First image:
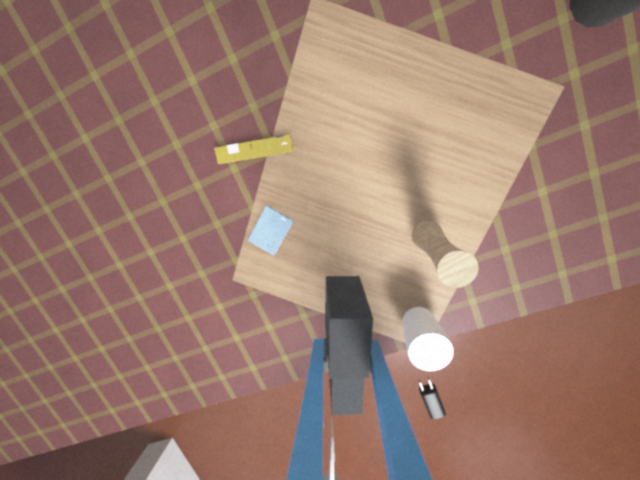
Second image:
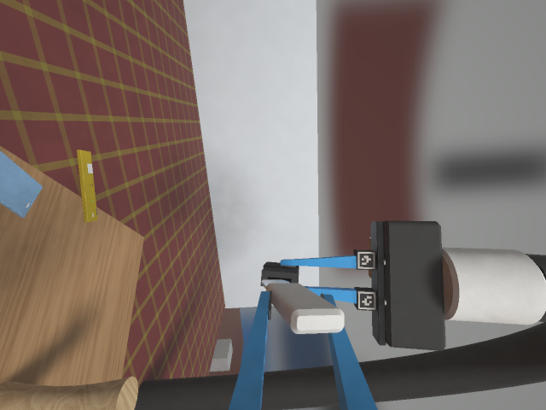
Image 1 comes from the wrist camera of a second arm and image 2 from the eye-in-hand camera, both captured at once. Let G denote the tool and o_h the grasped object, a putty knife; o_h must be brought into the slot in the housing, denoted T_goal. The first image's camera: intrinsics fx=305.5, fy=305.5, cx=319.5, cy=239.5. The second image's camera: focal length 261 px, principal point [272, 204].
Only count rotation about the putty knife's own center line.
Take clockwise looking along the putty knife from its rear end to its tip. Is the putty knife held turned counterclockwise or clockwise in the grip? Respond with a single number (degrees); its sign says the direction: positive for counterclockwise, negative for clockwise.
0

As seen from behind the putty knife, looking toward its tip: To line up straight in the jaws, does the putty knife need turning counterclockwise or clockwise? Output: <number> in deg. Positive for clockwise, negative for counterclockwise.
0

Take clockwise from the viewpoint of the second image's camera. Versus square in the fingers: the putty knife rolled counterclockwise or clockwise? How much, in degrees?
0°
